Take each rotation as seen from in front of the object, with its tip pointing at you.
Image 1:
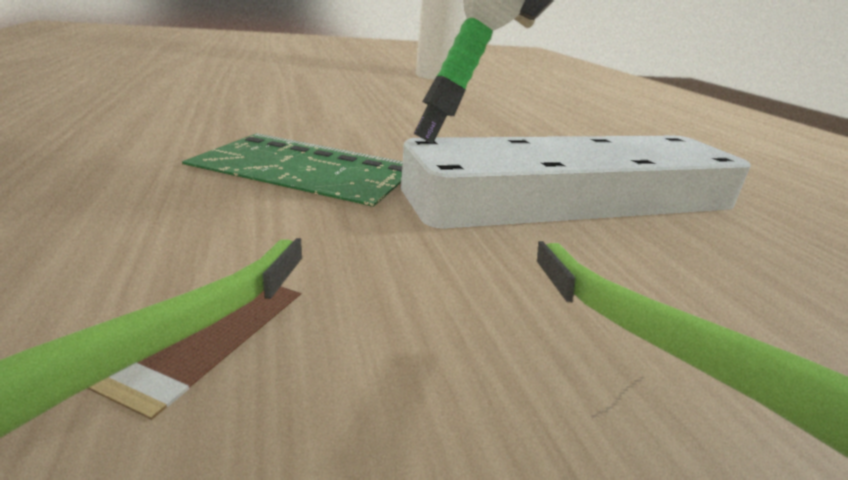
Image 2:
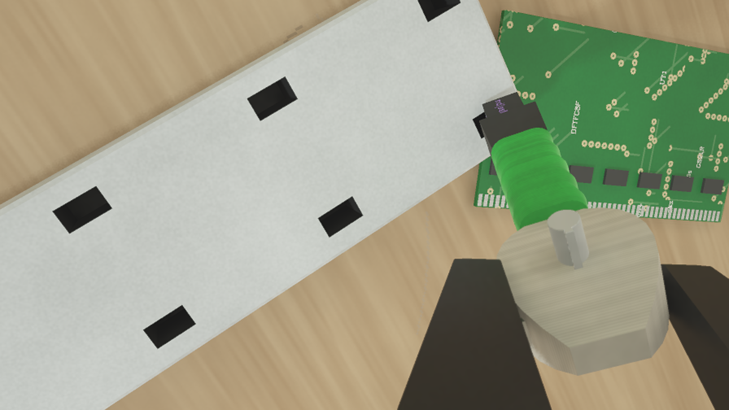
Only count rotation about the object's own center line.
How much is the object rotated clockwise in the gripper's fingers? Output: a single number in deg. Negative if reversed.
24

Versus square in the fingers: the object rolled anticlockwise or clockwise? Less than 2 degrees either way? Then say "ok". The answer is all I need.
Clockwise
